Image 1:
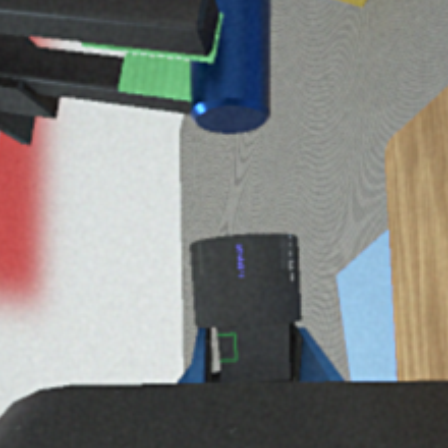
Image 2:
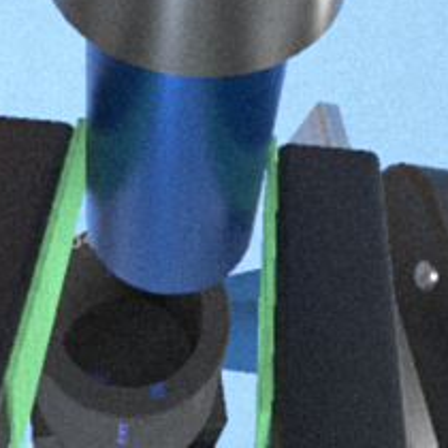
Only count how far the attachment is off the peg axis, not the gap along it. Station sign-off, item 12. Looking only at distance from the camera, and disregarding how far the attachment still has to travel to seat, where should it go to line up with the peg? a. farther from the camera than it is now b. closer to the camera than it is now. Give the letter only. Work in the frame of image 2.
b
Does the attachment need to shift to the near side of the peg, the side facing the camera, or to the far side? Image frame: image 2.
near
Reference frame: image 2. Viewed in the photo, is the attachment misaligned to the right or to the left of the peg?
Left
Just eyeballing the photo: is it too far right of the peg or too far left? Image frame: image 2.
It's too far left.
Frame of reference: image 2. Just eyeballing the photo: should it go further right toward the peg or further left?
It should go further right.
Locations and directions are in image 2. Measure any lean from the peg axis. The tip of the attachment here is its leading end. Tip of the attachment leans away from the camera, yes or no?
No
